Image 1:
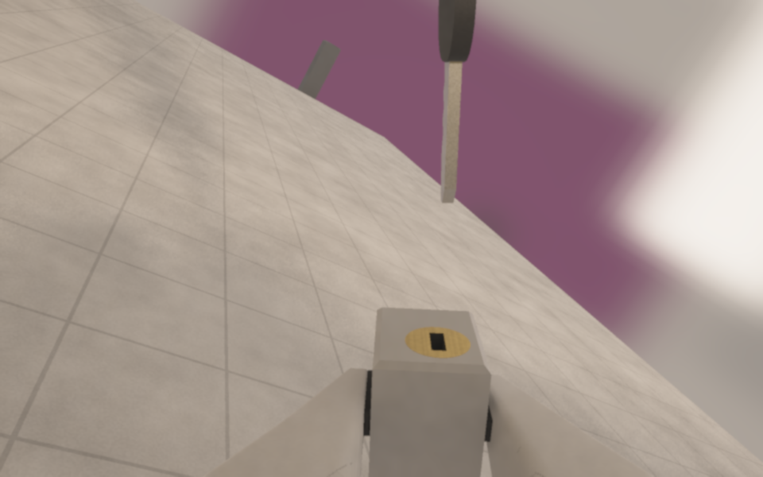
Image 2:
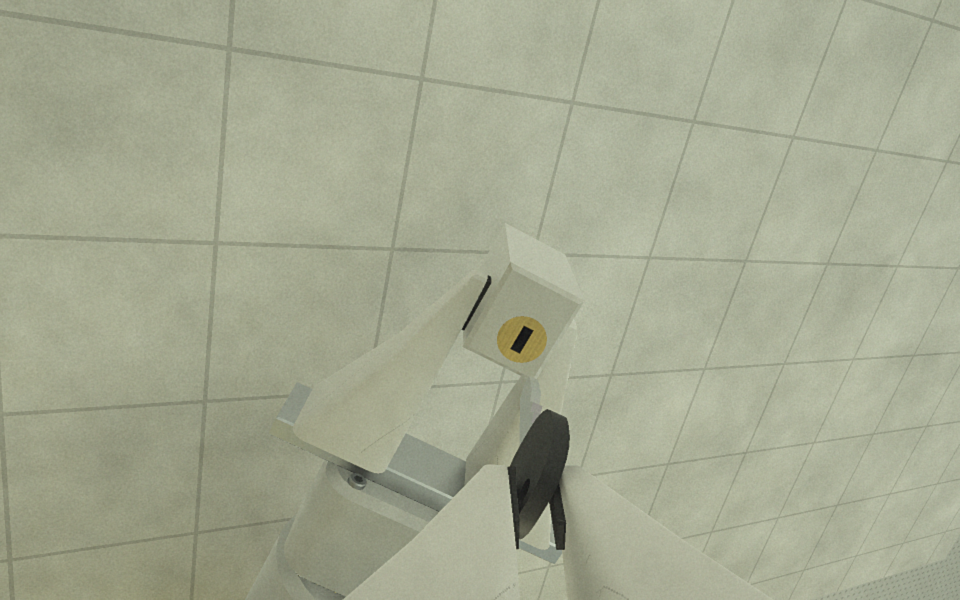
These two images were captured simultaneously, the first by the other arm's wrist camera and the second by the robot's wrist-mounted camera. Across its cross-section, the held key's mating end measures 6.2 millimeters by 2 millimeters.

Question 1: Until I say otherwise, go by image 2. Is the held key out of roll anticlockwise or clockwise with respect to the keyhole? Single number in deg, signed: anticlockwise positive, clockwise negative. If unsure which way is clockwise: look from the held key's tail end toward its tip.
3
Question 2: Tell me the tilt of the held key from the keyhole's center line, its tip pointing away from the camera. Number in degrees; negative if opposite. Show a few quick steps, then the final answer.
If it were straight, the held key would be seen about 25° from end-on
It's seen about 27° from end-on
Its tail end leans 27 - 25 = 2° further from the camera, so its tip points nearer to the camera
Answer: -2
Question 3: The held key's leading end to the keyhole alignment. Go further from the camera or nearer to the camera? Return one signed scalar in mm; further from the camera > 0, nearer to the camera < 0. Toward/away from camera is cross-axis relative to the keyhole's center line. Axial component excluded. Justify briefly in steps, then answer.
Image 2: tip at (531, 381), keyhole at (521, 339)
Image 1: tip at (447, 201), keyhole at (437, 341)
Let g be the gap along the axis, d the offset away from image 2's camera, and s the offset to the right in image 2
s ≈ 0.7 mm
In image 2 it looks 8.9 mm out along the axis: 0.37 g + 0.93 d - 0.01 s = 8.9
In image 1 it looks 24.2 mm out along the axis: 0.89 g - 0.33 d + 0.31 s = 24.2
Solving: g = 26.6 mm, d = -1.0 mm
Answer: 1.0
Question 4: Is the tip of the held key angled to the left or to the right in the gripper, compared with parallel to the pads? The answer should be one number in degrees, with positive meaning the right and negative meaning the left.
3
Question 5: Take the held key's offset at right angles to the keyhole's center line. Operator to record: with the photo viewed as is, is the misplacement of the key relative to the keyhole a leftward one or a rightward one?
Rightward
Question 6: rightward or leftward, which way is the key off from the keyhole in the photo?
rightward
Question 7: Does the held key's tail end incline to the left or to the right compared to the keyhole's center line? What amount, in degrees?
Left, 3°
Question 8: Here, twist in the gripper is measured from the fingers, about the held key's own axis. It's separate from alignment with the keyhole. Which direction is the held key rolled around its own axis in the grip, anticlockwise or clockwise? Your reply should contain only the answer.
Clockwise
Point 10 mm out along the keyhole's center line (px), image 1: (441, 292)
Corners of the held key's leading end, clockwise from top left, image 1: (440, 200), (452, 199), (453, 203), (442, 203)
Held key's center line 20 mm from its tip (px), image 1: (452, 83)
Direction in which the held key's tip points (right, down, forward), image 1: [0.00, 0.94, 0.35]
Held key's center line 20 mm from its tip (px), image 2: (532, 430)
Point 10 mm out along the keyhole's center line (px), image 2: (524, 355)
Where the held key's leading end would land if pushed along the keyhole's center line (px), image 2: (524, 335)
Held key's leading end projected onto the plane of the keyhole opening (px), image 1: (436, 338)
